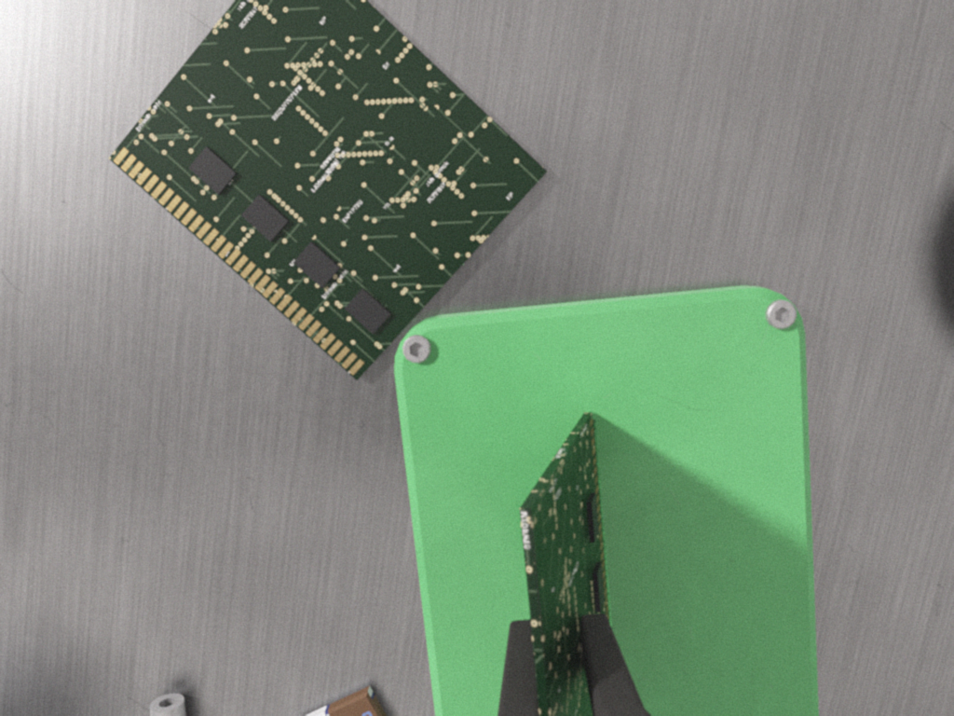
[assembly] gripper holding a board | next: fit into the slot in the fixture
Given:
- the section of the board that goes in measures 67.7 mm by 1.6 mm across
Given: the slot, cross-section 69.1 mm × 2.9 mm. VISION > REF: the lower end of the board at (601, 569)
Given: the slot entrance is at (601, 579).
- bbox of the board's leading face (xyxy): [585, 417, 617, 714]
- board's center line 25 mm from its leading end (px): (583, 626)
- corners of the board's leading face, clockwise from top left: (585, 418), (592, 417), (617, 714), (609, 714)
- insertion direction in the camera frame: [0.04, -0.17, 0.99]
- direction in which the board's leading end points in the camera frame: [0.28, -0.16, 0.95]
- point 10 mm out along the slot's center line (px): (606, 600)
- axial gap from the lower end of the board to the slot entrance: 1.1 mm
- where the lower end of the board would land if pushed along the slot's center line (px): (600, 567)

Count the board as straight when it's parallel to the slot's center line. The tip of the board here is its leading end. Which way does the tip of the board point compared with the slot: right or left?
Right

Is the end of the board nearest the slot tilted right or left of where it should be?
right

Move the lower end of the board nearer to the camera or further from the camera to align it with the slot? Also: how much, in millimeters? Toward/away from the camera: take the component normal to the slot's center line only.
2.5 mm further

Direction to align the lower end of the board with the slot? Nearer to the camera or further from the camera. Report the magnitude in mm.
2.5 mm further
